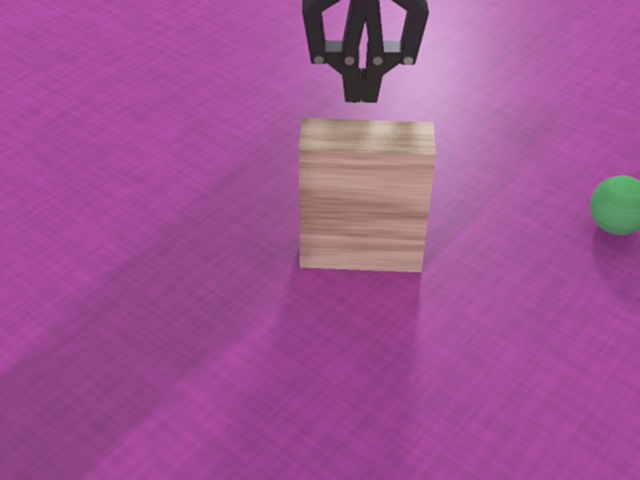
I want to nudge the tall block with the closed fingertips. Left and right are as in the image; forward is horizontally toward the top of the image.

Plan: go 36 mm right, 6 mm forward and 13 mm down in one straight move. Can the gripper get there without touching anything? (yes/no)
yes
